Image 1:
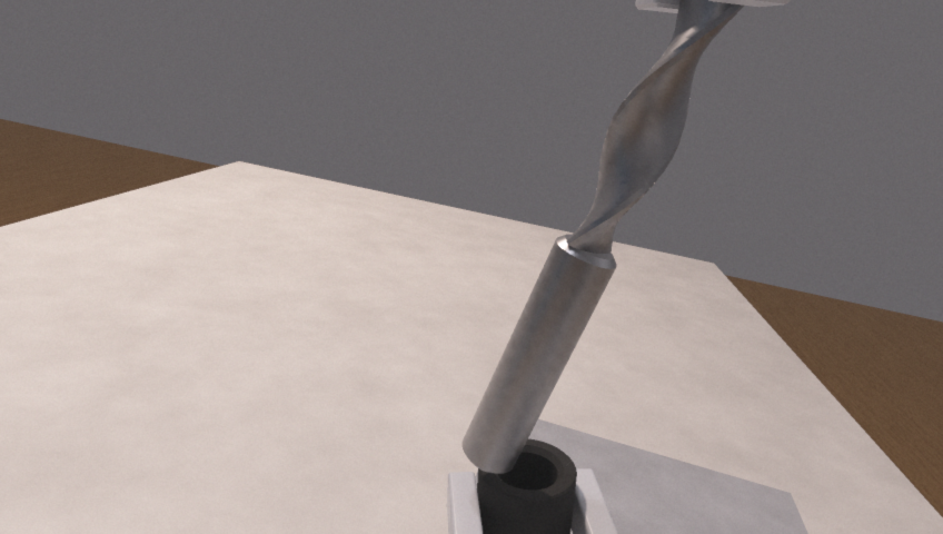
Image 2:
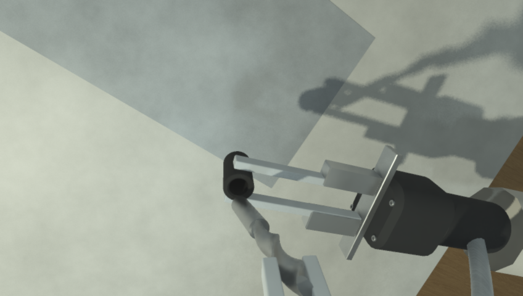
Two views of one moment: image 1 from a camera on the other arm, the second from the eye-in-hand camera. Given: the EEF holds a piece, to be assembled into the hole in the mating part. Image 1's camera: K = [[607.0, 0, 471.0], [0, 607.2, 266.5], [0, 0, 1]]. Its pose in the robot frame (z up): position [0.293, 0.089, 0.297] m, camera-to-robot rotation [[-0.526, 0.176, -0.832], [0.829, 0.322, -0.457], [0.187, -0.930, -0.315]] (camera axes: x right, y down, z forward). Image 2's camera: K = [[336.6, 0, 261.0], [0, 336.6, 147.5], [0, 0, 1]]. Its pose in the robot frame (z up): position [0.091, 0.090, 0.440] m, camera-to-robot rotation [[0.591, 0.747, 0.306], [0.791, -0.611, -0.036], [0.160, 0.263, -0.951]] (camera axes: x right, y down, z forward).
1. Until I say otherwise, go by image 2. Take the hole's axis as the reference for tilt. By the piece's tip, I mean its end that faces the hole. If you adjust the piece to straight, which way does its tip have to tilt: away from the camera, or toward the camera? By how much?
Toward the camera, 15.5 degrees
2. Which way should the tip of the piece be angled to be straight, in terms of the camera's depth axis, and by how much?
Toward the camera, 15.5°
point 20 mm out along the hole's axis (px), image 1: (533, 389)
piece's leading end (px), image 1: (486, 456)
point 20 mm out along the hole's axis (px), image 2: (239, 202)
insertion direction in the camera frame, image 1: [-0.04, 0.95, 0.31]
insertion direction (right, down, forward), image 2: [-0.10, -0.39, 0.91]
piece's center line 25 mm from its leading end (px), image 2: (247, 214)
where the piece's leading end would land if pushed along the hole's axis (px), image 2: (239, 200)
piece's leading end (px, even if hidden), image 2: (239, 204)
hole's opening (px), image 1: (527, 466)
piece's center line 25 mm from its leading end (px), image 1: (530, 365)
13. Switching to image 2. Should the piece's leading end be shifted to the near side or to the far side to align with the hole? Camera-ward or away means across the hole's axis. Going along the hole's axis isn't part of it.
near side
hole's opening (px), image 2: (238, 187)
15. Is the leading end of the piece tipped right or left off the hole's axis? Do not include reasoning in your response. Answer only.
left
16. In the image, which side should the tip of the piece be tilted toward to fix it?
Right
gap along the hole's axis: 5.2 mm
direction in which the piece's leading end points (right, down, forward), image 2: [-0.28, -0.12, 0.95]
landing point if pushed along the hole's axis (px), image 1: (485, 475)
